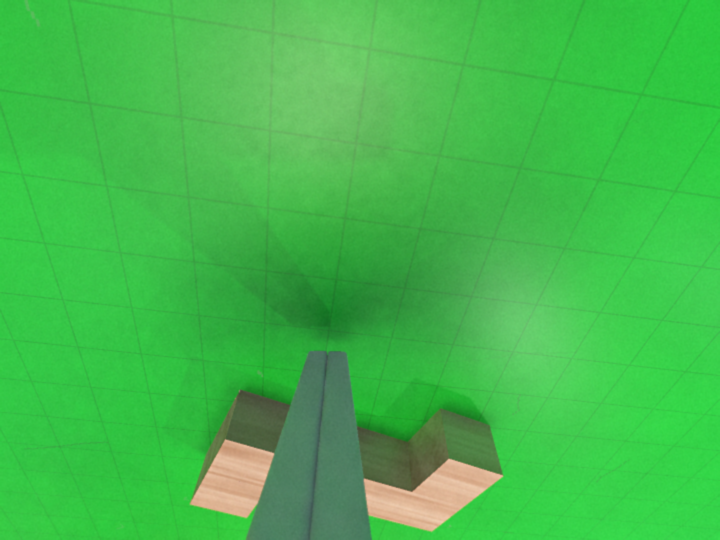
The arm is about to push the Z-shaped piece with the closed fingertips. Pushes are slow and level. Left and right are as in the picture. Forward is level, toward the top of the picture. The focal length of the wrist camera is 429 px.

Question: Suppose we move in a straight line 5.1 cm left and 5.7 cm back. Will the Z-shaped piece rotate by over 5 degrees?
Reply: Yes.

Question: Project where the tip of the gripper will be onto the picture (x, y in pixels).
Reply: (208, 454)

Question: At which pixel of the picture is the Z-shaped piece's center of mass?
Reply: (341, 464)

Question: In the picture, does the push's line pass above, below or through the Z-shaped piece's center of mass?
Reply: Above it

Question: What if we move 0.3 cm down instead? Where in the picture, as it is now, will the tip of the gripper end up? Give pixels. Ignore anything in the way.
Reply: (327, 351)

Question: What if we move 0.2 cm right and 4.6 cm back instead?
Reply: (338, 439)
